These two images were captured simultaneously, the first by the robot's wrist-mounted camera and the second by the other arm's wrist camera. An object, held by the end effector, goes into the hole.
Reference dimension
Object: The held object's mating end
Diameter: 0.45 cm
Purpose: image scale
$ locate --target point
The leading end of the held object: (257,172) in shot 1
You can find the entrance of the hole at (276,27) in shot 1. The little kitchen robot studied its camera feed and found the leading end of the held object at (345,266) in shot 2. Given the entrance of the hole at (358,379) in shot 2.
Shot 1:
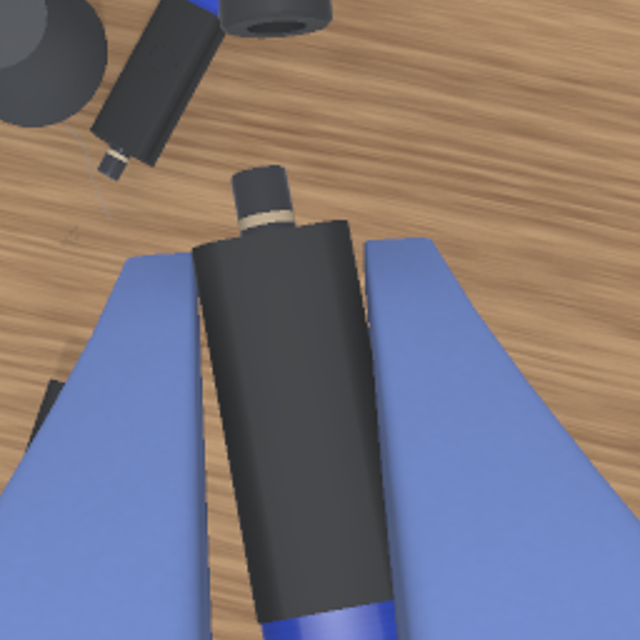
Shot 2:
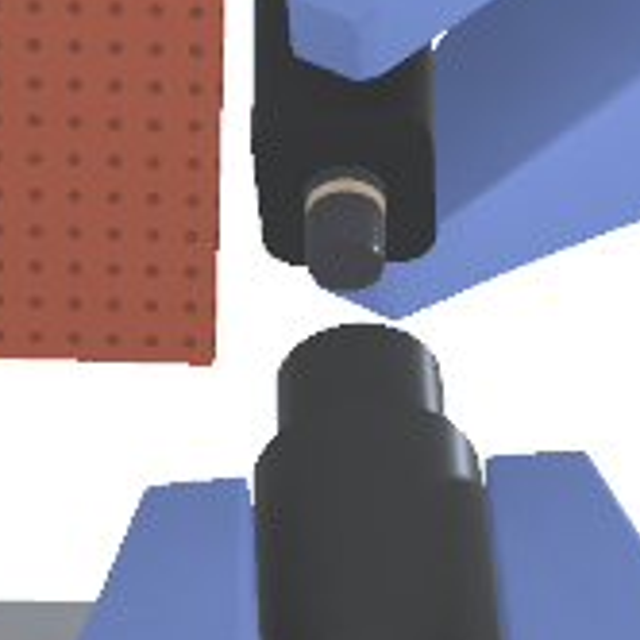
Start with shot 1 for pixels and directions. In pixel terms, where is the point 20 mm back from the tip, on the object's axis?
(303,421)
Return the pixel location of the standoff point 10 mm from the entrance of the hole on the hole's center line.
(284,154)
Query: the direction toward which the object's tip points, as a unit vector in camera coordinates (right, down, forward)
[-0.18, -0.98, 0.08]
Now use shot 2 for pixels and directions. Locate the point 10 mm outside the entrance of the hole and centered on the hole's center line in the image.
(347,252)
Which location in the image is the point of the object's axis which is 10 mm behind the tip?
(345,134)
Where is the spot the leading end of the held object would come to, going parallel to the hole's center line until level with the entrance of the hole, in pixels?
(357,409)
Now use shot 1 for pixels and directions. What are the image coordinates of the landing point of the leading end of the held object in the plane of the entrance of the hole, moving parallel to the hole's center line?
(248,29)
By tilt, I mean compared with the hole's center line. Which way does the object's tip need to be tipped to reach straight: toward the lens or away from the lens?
Toward the lens, by 3°.
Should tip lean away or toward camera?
toward
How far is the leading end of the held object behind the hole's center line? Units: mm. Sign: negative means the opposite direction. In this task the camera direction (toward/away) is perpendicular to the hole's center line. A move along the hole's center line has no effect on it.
0.2
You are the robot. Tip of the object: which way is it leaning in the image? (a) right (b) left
b
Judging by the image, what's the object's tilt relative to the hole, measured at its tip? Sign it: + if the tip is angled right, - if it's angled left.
-6°
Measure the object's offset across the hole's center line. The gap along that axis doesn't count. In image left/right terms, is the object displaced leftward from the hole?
Yes
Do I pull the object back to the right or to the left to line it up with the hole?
right
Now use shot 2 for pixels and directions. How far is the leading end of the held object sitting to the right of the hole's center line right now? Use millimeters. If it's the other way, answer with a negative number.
-0.2
